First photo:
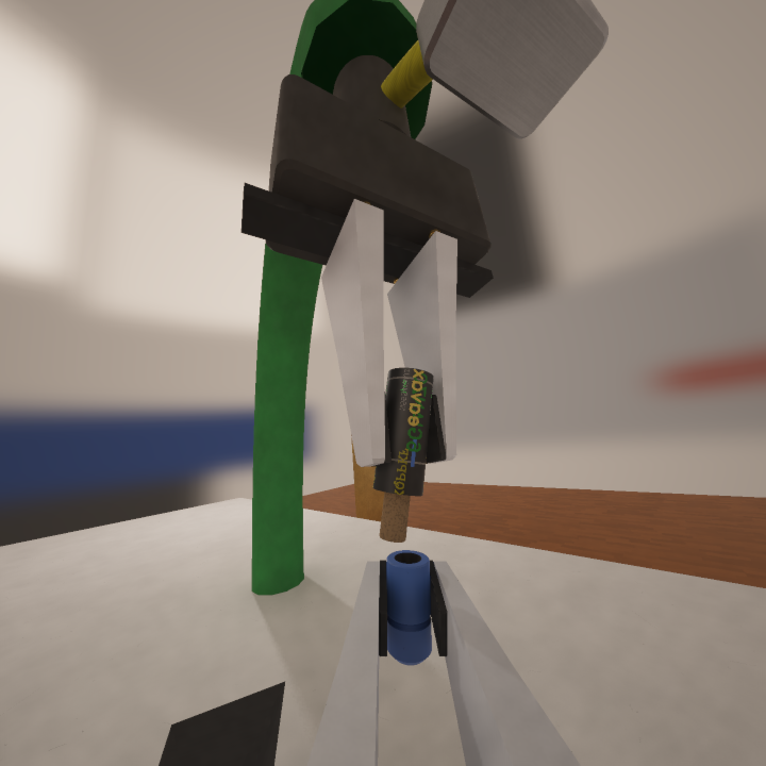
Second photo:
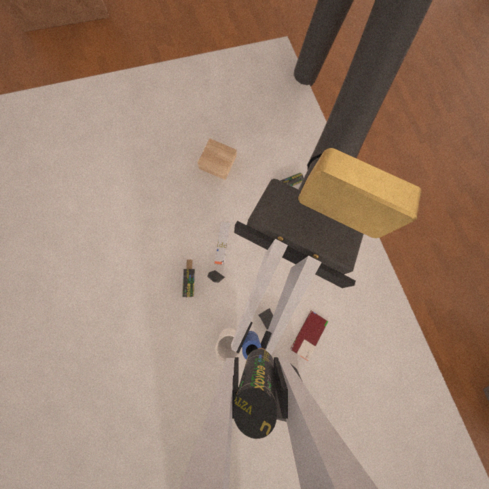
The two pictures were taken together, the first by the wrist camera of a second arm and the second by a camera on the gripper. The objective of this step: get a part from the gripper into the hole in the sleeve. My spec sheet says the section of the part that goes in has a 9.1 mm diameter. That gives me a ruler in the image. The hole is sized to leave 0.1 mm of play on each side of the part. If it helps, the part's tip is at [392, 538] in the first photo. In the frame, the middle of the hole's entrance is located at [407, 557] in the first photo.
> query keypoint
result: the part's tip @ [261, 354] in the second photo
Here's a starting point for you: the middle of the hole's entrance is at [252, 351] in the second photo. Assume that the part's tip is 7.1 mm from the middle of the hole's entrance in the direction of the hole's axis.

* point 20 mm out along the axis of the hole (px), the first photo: [407, 496]
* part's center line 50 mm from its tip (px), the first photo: [408, 395]
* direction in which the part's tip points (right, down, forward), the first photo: [-0.13, 0.96, -0.25]
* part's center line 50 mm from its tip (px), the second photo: [256, 399]
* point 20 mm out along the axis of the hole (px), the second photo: [253, 363]
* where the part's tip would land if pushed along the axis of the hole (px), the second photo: [260, 350]
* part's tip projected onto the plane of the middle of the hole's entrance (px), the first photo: [392, 561]
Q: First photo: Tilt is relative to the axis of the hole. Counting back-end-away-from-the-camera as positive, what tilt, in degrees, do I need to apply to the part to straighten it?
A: -4 degrees
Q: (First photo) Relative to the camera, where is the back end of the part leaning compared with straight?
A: Away from the camera
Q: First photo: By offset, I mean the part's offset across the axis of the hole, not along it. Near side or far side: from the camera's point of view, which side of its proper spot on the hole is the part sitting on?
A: Near side
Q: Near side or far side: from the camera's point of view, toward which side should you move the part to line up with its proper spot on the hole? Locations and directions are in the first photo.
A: Far side
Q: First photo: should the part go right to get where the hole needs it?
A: yes
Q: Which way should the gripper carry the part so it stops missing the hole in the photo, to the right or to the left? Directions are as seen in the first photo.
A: It should carry it to the right.
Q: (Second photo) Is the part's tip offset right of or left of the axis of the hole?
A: right
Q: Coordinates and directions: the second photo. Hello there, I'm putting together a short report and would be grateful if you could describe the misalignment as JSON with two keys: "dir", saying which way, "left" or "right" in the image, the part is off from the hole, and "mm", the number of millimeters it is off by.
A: {"dir": "right", "mm": 6}
